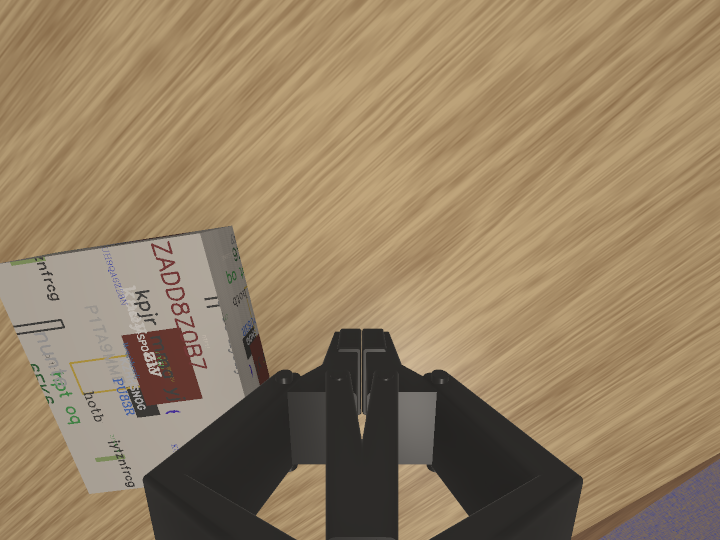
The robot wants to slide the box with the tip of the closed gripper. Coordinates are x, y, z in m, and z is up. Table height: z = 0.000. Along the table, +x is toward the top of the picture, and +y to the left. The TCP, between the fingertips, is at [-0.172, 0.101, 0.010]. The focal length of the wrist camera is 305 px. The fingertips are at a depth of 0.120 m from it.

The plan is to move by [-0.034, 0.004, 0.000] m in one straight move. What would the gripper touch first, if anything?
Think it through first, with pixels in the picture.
Path of the gripper's tip: [361, 358] to [352, 431]
Height above the table: 0.010 m to 0.010 m
Nothing is in the way.
Answer: Nothing

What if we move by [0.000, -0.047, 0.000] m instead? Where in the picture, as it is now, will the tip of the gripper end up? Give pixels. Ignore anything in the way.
[482, 359]
